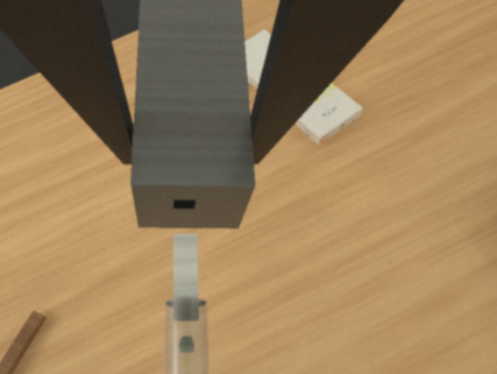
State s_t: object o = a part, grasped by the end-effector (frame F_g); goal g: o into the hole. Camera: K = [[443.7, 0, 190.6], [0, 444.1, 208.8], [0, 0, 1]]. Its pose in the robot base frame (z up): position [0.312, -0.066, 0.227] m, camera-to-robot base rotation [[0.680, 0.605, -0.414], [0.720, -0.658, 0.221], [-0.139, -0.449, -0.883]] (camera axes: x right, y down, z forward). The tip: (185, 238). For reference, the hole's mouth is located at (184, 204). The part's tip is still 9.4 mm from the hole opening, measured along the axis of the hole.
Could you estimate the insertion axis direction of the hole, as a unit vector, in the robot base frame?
[-0.73, 0.69, 0.06]
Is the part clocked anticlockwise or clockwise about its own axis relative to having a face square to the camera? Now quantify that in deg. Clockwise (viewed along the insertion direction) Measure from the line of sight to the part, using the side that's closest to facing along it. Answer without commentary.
anticlockwise, 1°
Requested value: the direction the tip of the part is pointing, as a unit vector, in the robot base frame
[-0.74, 0.68, 0.02]
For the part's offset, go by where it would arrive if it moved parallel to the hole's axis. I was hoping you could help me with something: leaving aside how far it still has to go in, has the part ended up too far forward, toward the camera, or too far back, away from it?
forward
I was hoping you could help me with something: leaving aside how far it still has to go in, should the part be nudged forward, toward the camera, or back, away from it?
back
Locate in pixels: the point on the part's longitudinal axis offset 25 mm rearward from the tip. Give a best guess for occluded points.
(186, 363)
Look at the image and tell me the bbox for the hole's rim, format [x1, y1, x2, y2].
[173, 199, 195, 209]
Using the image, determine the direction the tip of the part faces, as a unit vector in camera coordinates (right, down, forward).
[-0.01, -0.90, 0.44]
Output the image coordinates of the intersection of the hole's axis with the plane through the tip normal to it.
(184, 243)
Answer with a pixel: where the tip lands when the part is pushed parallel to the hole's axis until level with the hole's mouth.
(185, 197)
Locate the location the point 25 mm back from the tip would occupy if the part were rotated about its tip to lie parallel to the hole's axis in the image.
(185, 364)
